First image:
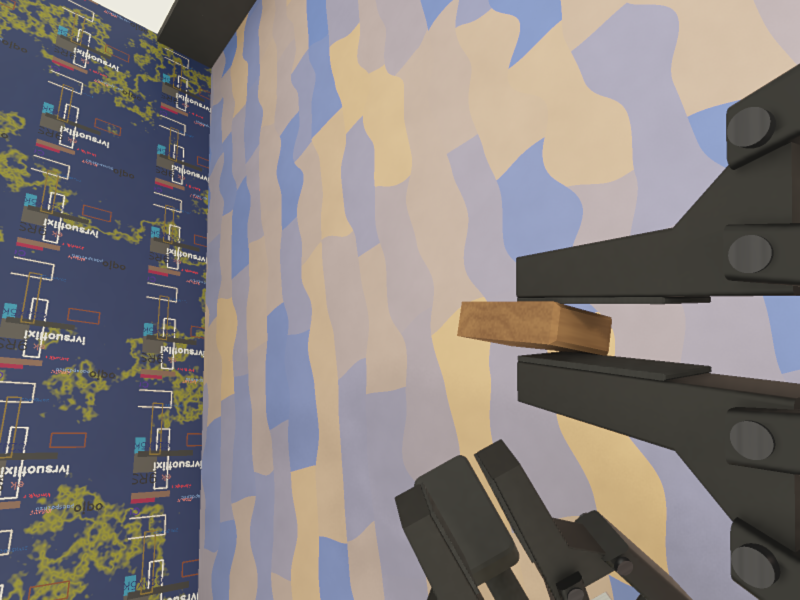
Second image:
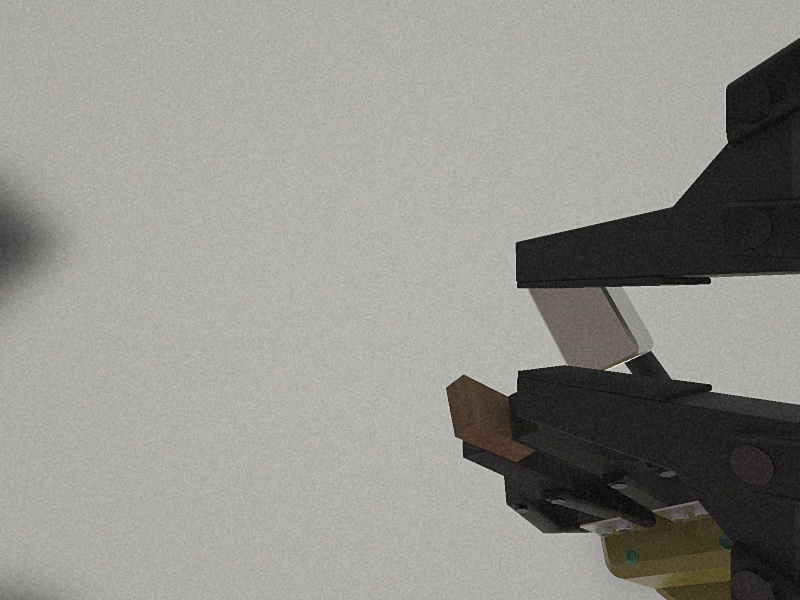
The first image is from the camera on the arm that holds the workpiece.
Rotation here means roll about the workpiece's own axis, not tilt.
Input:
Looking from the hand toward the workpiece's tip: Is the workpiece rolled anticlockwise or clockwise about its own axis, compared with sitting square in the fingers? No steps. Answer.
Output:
Clockwise
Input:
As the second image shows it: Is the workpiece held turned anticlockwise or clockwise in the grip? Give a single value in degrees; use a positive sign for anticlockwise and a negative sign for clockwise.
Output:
11
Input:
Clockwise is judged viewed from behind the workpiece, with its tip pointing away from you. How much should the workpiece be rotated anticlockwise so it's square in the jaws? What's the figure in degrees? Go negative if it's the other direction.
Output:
11
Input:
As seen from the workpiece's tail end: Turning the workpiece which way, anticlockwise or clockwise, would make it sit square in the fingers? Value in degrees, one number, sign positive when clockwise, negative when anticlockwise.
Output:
-11
